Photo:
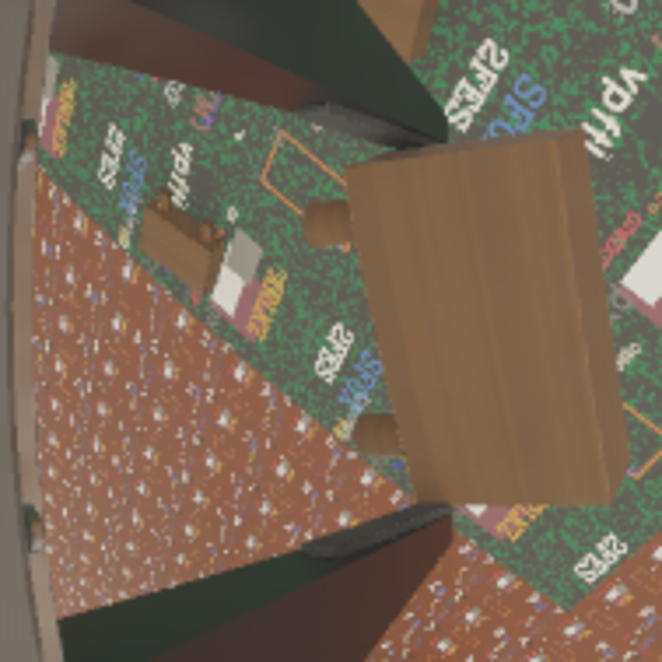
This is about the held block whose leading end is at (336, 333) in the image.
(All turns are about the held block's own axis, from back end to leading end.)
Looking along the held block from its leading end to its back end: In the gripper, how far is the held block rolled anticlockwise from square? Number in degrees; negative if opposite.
-19
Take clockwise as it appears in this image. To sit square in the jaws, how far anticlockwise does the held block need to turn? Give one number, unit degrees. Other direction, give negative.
-19
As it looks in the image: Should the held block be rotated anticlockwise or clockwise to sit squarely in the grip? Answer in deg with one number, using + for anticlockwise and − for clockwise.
-19
